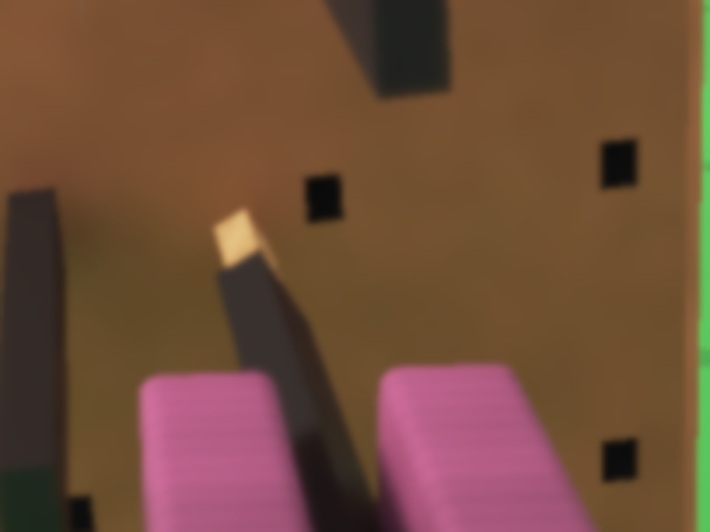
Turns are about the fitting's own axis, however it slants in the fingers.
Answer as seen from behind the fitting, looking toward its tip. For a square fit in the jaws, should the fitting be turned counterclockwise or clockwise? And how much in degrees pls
31 degrees clockwise
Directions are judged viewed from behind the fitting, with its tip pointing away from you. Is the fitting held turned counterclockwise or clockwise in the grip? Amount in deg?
31 degrees counterclockwise
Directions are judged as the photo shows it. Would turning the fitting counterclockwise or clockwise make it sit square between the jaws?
Clockwise
